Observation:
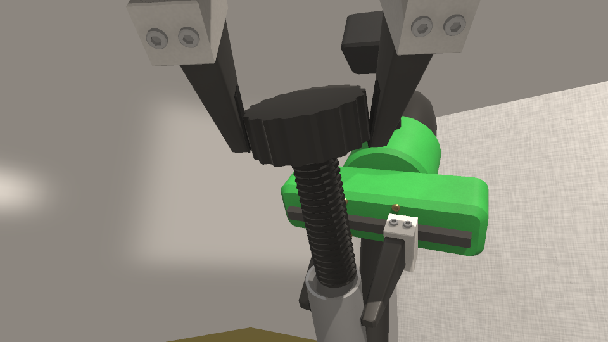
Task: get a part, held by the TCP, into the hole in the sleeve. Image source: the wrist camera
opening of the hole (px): (332, 277)
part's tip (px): (336, 274)
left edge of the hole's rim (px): (312, 280)
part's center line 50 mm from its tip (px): (318, 182)
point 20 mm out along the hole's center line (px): (328, 246)
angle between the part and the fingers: 29.3°
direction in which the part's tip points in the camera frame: [0.19, 0.90, 0.39]
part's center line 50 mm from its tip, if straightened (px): (324, 186)
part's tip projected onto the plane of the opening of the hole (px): (337, 279)
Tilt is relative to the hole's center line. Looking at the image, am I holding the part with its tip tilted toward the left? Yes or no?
No
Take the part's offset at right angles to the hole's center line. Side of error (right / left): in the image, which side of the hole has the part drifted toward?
Right
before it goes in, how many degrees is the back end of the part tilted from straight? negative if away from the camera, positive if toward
-5.3°
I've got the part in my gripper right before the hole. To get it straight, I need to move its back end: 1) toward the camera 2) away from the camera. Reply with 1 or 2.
1
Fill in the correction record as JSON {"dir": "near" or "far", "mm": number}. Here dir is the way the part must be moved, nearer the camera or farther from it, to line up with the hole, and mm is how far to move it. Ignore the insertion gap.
{"dir": "far", "mm": 1.6}
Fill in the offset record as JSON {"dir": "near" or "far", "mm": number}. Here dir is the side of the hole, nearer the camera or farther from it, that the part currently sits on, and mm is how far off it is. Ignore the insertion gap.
{"dir": "near", "mm": 1.6}
